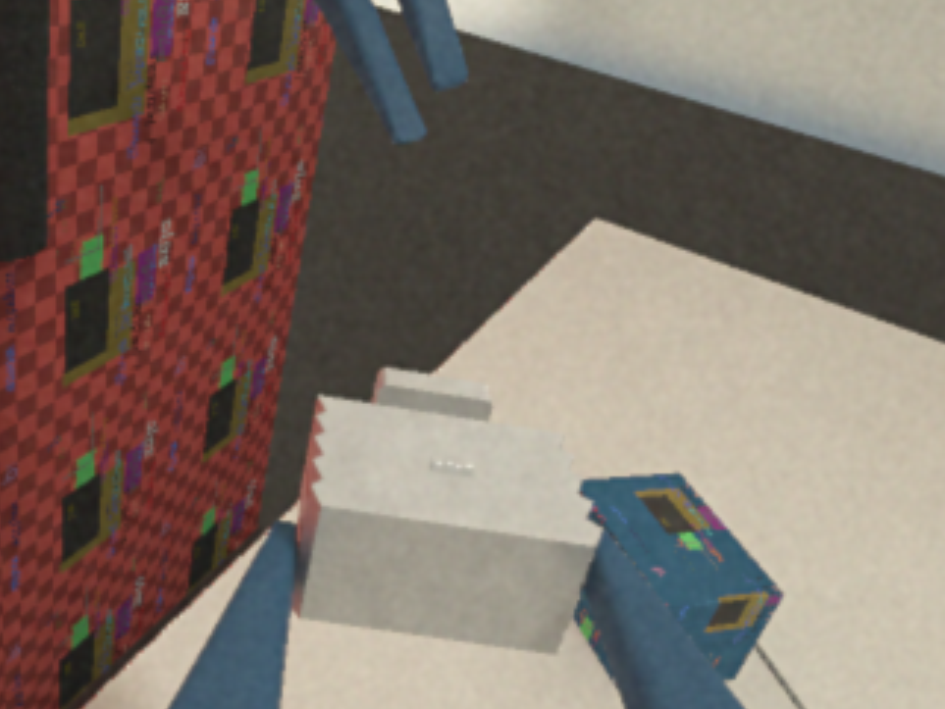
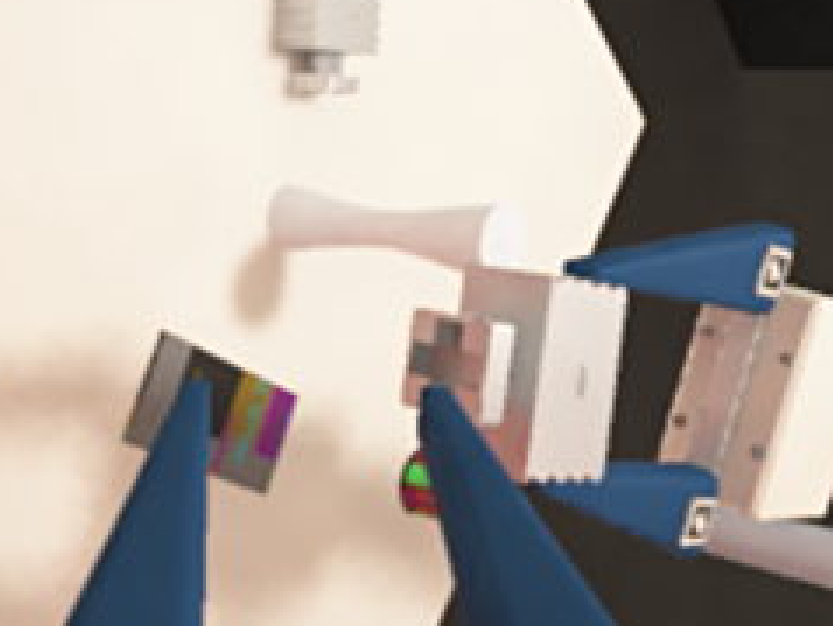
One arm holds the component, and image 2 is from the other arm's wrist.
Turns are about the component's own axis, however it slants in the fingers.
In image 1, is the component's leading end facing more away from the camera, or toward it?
away
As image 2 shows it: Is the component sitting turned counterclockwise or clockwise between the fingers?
counterclockwise
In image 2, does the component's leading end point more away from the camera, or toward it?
toward
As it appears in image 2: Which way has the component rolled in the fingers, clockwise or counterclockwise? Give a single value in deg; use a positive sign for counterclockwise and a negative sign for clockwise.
9.1
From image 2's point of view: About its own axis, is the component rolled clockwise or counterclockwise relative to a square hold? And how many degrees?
counterclockwise, 9.1°
